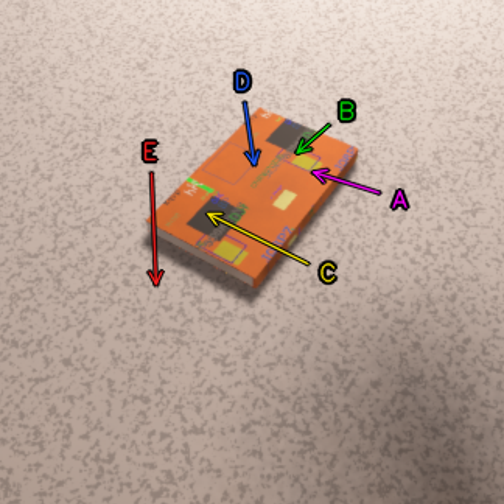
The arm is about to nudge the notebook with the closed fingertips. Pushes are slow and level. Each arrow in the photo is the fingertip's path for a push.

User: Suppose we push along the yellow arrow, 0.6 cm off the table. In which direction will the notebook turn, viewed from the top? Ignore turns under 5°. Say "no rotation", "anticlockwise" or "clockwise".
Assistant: clockwise
